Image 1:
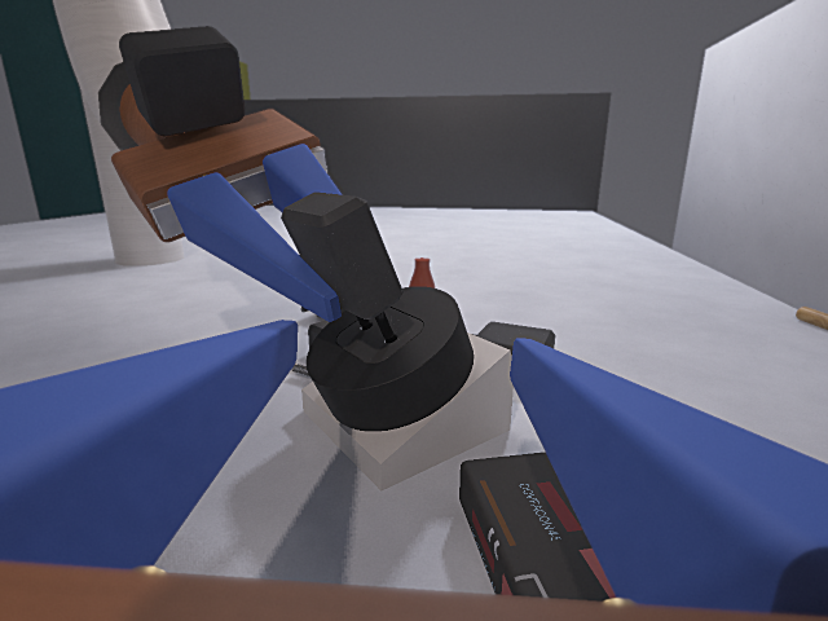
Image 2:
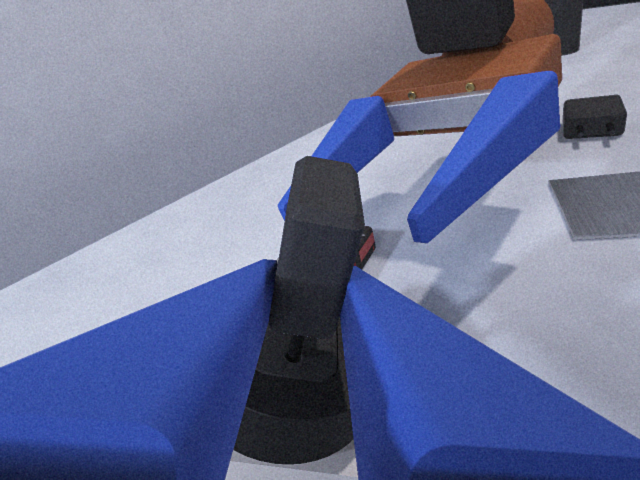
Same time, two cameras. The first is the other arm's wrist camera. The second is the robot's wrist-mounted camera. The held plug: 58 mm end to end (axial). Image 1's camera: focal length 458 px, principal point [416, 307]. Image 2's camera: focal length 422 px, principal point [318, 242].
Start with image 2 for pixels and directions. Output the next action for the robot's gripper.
It's lined up and straight, so push it straight in.
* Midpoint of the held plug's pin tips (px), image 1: [376, 330]
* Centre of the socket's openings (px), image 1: [378, 332]
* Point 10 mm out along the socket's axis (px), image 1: [369, 313]
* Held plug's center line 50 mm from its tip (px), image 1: [327, 222]
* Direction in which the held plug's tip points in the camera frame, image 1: [0.32, 0.81, 0.50]
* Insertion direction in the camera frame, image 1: [0.32, 0.81, 0.50]
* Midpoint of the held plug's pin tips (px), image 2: [296, 333]
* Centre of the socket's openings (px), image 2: [295, 335]
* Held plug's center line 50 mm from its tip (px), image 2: [322, 206]
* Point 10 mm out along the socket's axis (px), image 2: [300, 313]
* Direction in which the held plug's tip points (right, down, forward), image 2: [-0.18, 0.83, 0.52]
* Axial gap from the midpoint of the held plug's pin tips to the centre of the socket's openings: 1.2 mm
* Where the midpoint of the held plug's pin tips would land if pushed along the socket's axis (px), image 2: [295, 335]
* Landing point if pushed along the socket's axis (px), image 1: [377, 332]
